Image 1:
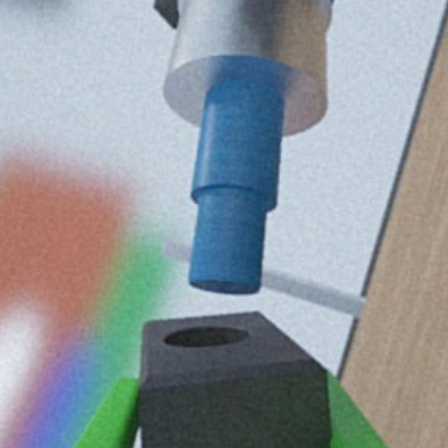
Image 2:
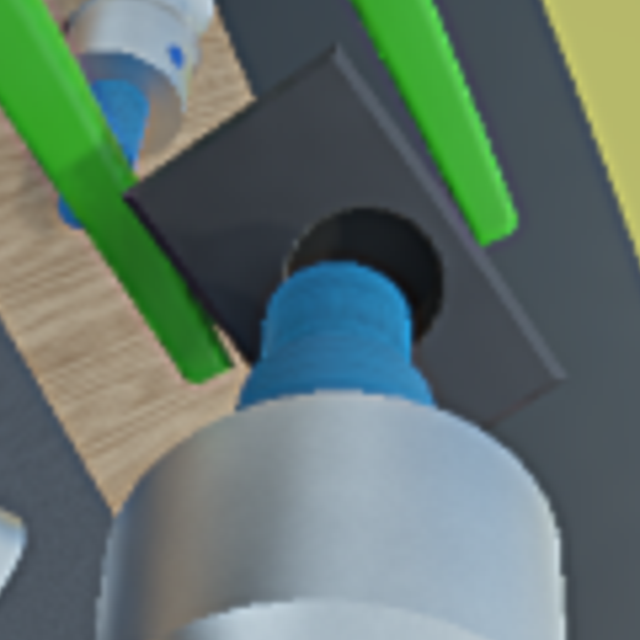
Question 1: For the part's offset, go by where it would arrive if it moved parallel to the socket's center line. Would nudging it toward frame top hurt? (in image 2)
No
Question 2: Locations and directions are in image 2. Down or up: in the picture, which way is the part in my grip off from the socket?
down
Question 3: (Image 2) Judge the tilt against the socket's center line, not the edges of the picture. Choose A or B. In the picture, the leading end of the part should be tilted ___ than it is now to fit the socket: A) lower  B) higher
A
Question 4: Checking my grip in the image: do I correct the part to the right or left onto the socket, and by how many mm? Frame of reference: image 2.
Right, 3.5 mm
